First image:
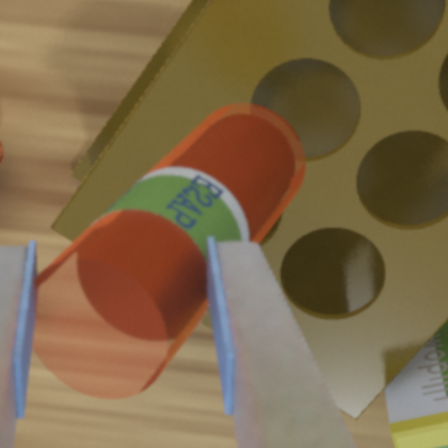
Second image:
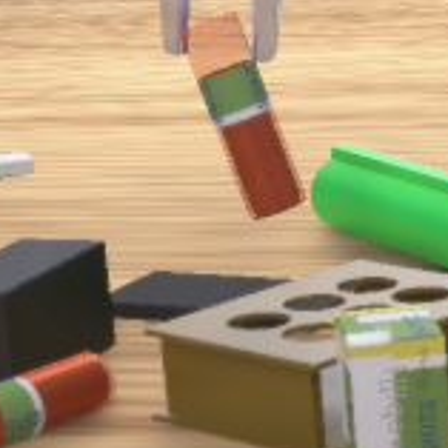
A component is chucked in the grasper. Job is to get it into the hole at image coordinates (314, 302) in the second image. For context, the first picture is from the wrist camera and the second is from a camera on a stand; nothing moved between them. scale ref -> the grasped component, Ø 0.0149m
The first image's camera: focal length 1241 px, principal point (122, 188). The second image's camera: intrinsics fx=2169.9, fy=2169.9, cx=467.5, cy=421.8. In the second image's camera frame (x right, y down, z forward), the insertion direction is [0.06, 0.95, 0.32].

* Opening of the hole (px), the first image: (305, 110)
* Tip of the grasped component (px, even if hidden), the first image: (250, 156)
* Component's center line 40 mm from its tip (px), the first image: (128, 292)
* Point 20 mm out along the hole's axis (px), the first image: (308, 162)
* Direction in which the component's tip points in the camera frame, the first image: [0.39, -0.36, 0.85]
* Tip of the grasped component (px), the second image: (279, 209)
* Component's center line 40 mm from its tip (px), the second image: (219, 54)
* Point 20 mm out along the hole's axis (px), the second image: (308, 224)
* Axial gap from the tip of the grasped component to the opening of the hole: 23.5 mm
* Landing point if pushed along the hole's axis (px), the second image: (286, 301)
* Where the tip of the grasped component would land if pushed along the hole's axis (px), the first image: (253, 96)

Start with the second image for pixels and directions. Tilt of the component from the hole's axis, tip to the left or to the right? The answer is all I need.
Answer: Right

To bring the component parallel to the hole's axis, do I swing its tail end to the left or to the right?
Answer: Right

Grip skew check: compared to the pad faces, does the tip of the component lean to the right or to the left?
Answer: Right

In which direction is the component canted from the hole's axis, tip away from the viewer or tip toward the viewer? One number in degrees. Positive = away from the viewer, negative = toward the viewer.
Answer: -4

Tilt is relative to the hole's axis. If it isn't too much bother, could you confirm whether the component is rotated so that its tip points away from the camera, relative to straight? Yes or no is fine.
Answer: No

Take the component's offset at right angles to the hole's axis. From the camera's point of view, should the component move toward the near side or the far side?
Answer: Toward the near side.

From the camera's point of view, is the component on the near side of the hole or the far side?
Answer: The far side.
